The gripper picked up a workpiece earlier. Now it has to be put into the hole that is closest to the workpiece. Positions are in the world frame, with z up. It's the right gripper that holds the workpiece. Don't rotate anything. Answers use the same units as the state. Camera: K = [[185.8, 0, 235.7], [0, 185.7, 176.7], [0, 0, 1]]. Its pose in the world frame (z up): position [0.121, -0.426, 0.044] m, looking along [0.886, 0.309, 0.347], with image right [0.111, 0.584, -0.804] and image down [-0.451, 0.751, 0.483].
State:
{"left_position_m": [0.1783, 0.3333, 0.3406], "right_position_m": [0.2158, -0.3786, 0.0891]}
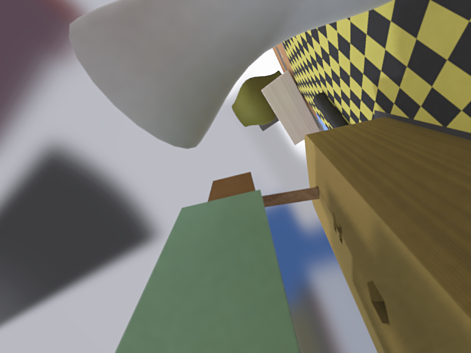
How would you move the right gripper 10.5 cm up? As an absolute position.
[0.2158, -0.3786, 0.1941]
